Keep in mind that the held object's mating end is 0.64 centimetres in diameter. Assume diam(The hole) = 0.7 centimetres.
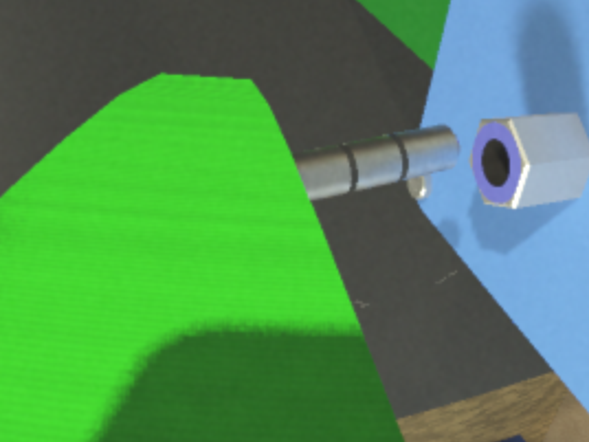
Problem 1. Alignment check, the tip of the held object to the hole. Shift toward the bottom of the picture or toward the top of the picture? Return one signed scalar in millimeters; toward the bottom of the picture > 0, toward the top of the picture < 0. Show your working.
Leading end at [450, 145], hole at [495, 163]
Gap along the axis ≈ 7.4 mm
Pushed straight in, it lands at [493, 141]
Its miss has a component of 22.0 px toward the top of the picture
Scale that way ≈ 6.98 px/mm
Offset = 22.0 / 6.98 = 3.2 mm
So: +3.2
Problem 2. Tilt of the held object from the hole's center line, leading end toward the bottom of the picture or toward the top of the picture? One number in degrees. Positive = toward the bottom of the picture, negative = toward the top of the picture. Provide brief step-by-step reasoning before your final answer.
Leading end at [450, 145]
20 mm back along its center line: [321, 173]
If it were straight, that would be at [318, 157]
The difference has a component of 15.8 px toward the bottom of the picture
At about 7.89 px/mm, that's 15.8 / 7.89 = 2.0 mm
Its back end leans asin(2.0 / 20) = 6° that way, so its leading end points toward the top of the picture
So: -6
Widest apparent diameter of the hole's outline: 49 px
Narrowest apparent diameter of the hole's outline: 29 px
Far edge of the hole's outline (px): [481, 164]
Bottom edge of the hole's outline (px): [498, 187]
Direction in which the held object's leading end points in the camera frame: [0.88, -0.14, 0.45]
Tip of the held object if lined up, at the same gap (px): [453, 168]
